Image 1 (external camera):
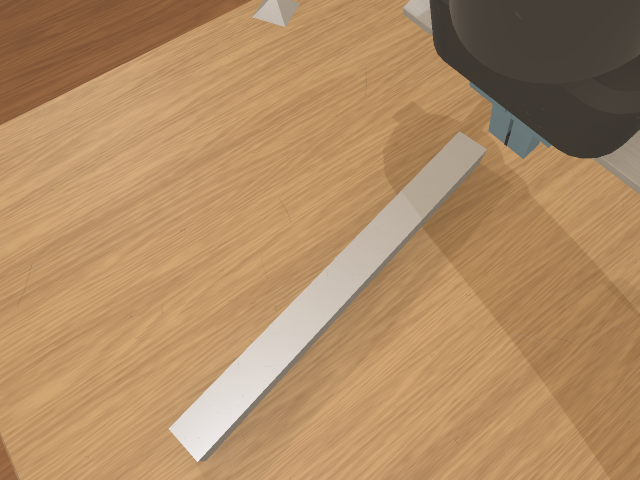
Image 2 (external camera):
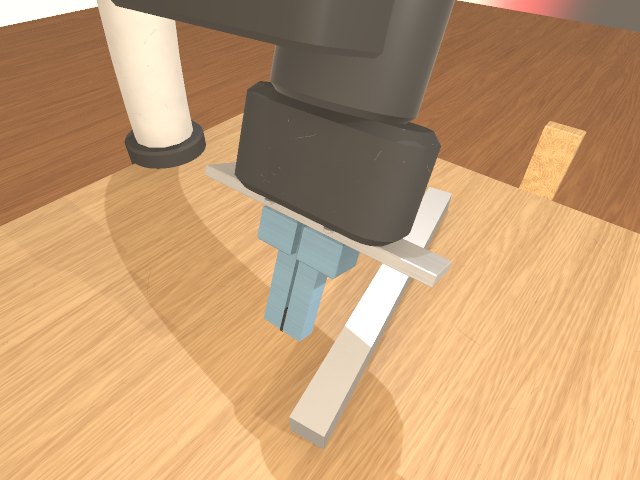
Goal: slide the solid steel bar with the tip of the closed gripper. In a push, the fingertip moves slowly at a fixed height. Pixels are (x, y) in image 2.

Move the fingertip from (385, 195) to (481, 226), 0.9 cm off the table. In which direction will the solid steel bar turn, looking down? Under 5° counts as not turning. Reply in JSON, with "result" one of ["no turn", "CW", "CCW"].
{"result": "CW"}
